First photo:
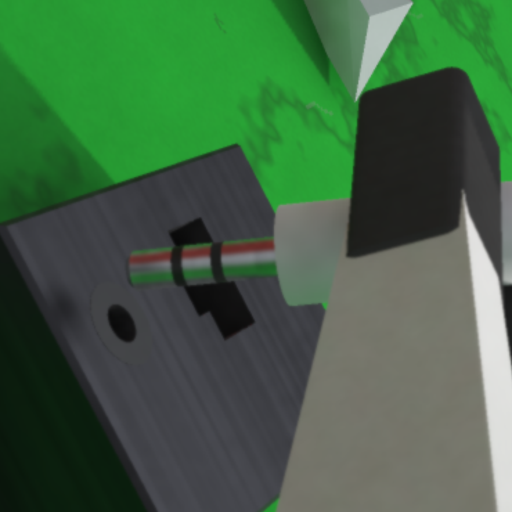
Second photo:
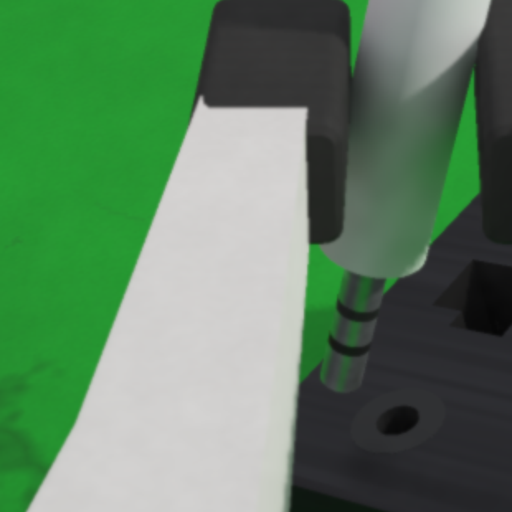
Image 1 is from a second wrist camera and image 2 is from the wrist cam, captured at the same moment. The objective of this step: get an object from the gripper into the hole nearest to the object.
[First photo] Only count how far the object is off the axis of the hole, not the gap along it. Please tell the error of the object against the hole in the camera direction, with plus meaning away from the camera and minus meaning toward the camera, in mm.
-1.5 mm
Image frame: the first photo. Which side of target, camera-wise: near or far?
Near.
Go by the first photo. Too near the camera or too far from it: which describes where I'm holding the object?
Too near the camera.
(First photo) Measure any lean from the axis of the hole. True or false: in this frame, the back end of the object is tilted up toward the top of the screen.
False
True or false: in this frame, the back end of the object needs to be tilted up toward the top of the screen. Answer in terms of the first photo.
True
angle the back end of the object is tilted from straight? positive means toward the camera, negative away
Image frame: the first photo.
-14°
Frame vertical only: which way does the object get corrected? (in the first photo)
Toward the bottom
